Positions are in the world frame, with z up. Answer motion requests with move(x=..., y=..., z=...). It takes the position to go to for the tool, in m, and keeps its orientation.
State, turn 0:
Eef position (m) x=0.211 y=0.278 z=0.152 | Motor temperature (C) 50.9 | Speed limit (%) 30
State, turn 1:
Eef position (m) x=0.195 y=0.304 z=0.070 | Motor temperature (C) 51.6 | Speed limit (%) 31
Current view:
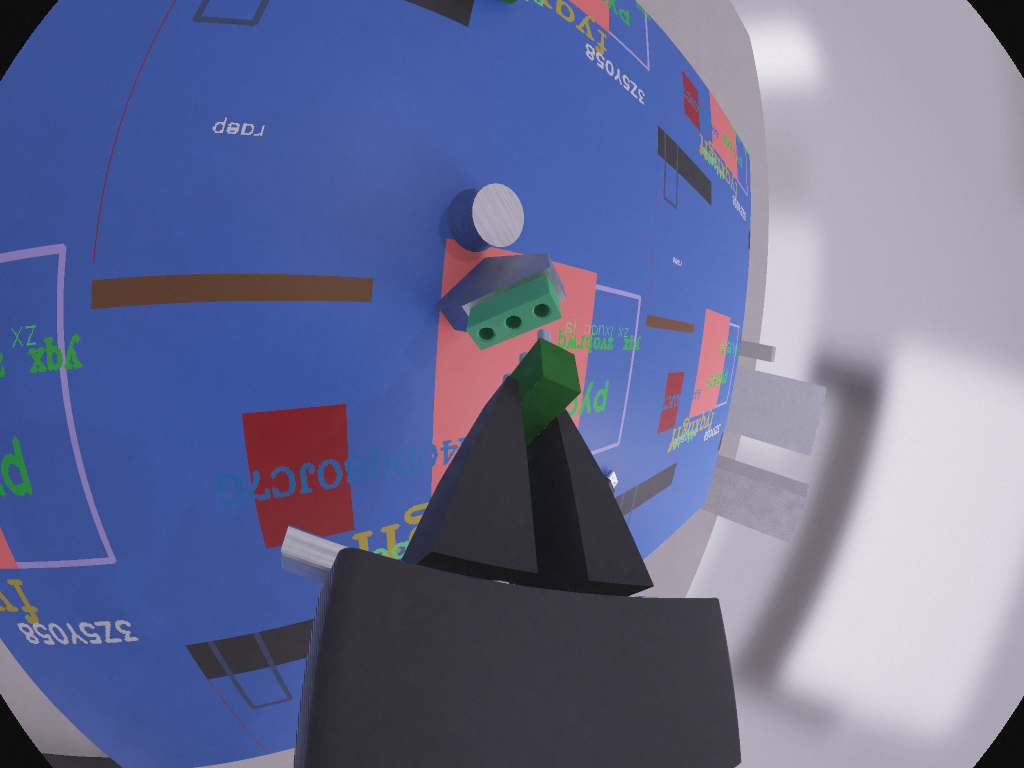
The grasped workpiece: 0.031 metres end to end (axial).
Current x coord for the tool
0.195 m
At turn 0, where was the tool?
x=0.211 y=0.278 z=0.152
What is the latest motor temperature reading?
51.6 C
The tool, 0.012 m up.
move(x=0.195, y=0.304, z=0.082)
